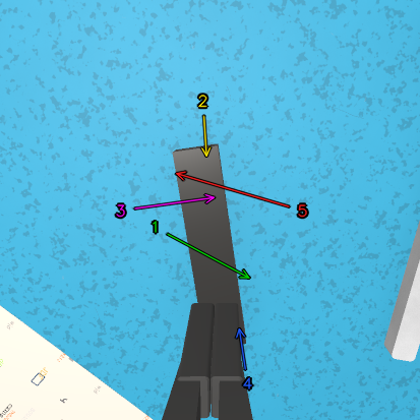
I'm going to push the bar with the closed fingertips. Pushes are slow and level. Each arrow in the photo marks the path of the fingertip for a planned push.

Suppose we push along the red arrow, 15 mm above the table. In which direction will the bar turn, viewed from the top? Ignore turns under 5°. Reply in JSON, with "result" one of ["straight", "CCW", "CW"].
{"result": "CCW"}
